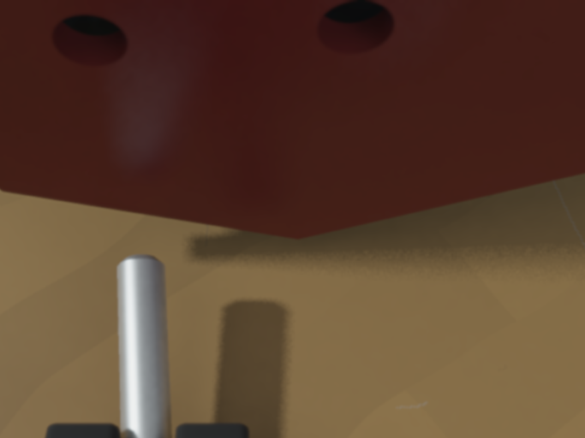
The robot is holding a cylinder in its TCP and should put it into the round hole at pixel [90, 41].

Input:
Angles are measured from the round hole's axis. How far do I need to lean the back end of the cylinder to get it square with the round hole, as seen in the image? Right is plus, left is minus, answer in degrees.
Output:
-4°
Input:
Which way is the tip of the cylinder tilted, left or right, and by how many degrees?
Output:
Left, 4 degrees
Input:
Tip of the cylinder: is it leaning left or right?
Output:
Left.
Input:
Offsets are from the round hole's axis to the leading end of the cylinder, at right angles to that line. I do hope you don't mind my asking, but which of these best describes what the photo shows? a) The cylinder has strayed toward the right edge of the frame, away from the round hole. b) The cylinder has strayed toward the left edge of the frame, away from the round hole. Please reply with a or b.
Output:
a
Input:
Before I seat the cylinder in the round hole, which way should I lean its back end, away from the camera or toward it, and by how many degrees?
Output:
Toward the camera, by 6 degrees.
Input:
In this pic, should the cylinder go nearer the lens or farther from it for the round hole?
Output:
Nearer
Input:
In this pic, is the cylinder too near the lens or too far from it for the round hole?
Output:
Too far
